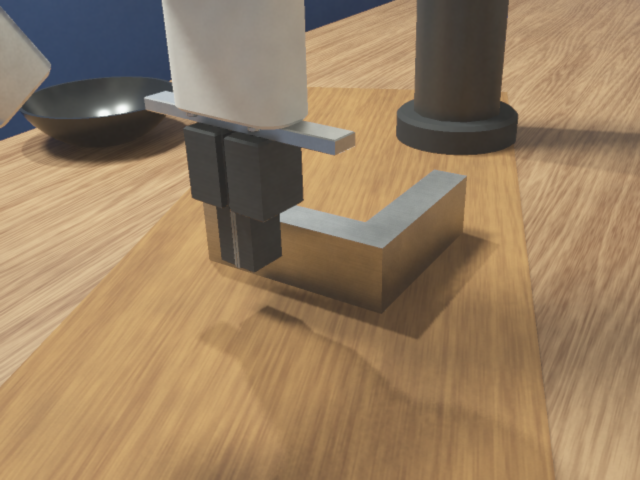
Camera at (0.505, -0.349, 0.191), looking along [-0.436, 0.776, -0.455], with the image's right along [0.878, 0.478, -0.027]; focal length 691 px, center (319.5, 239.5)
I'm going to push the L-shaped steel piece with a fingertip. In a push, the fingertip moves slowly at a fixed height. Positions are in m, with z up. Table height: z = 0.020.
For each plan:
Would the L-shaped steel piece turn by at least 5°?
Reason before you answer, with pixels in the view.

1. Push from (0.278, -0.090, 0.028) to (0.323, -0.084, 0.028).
Center of mass: (351, 238)
Path: (188, 229) to (264, 240)
The line of the push goes through the center of mass.
That leaves almost no lever to turn it.
Answer: No.
